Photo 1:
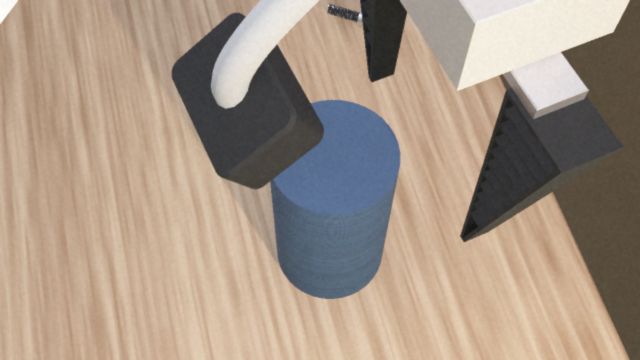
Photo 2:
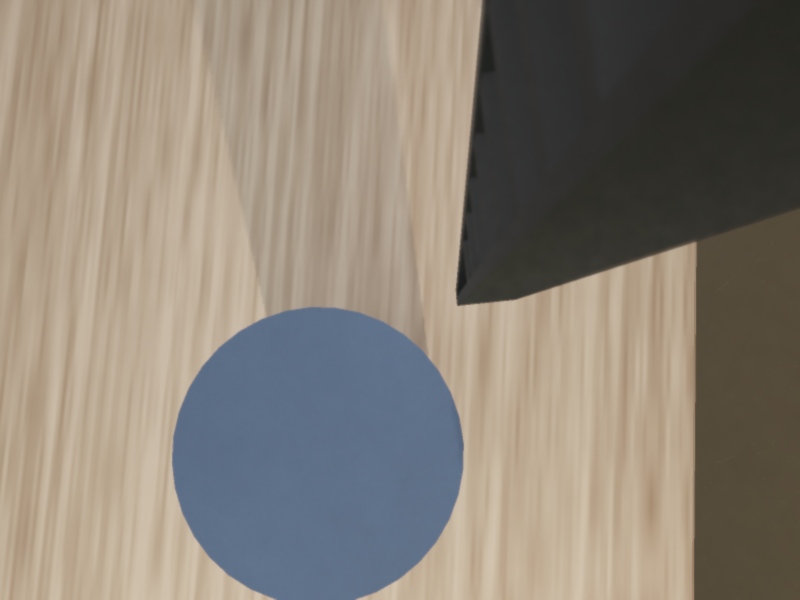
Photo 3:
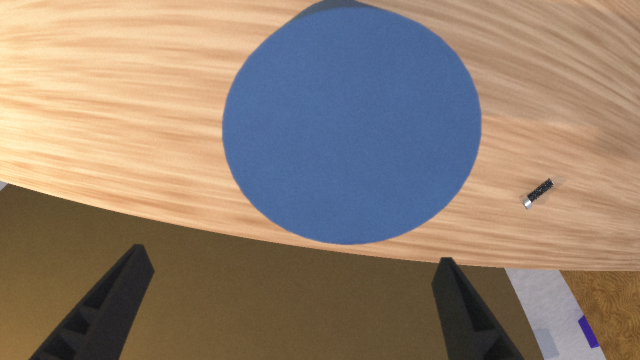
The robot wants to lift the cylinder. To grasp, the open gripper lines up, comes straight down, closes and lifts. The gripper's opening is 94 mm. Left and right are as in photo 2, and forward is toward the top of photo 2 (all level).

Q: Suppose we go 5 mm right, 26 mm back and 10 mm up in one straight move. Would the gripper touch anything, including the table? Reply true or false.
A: false
